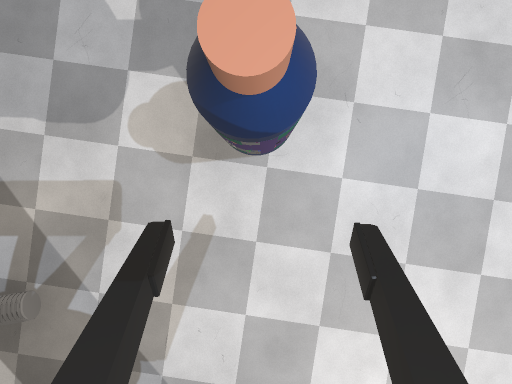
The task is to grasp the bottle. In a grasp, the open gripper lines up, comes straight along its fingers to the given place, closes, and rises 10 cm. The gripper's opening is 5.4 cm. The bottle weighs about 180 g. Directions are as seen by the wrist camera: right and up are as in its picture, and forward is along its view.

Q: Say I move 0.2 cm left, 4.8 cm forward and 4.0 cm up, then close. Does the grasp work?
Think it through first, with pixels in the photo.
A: Open fingertips: (195, 127) and (317, 128)
Their height above the table: 8.9 cm
Way in: clear.
The fingers overlap it by 1.4 cm from their tips.
They meet a corner or a slope.
That's too steep for friction to hold.
Answer: No

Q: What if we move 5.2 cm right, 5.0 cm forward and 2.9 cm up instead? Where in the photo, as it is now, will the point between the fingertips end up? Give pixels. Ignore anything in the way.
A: (375, 154)

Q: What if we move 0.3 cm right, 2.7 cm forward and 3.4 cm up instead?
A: (269, 133)

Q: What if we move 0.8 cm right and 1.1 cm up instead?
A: (287, 194)
